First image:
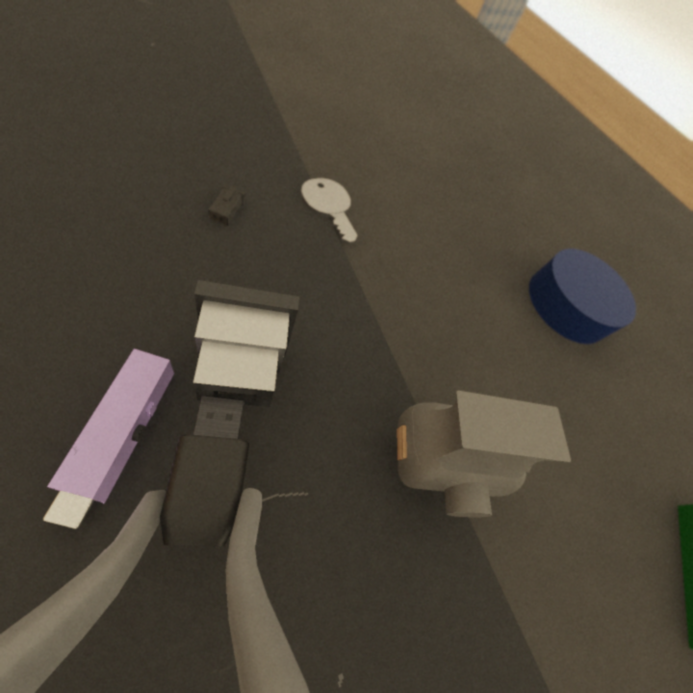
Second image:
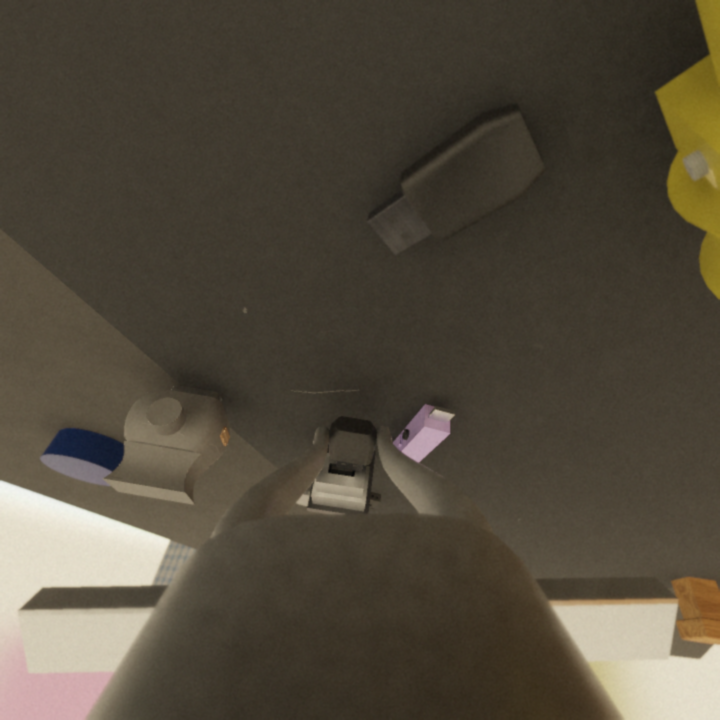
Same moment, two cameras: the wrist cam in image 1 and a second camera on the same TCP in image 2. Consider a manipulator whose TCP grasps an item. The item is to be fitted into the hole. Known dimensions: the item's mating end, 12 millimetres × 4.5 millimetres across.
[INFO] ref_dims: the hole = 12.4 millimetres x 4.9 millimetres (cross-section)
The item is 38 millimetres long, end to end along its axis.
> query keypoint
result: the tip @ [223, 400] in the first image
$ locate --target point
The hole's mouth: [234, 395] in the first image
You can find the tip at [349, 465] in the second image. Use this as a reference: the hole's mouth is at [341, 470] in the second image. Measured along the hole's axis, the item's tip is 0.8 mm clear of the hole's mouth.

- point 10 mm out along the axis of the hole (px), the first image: [229, 428]
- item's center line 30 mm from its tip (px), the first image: [201, 509]
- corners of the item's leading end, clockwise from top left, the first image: [201, 395], [244, 399], [243, 404], [202, 400]
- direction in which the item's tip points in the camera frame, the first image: [0.02, -0.87, 0.48]
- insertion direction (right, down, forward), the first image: [0.00, -0.87, 0.48]
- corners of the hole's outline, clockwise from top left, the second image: [329, 462], [355, 466], [354, 477], [327, 473]
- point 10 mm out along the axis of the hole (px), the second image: [342, 461]
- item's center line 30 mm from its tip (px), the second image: [353, 435]
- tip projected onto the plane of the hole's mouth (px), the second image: [349, 465]
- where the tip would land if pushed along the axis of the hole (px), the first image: [223, 397]
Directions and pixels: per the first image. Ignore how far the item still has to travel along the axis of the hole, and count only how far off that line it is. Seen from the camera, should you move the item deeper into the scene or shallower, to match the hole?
Shallower
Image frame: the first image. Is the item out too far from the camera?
Yes
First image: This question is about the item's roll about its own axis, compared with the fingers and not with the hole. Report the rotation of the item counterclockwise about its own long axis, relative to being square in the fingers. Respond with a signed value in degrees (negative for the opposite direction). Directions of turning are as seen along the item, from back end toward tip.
-9
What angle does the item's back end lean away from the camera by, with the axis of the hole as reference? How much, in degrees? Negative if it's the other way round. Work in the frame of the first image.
0
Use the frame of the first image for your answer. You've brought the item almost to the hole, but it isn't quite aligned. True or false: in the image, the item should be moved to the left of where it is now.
False
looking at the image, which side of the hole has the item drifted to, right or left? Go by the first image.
left
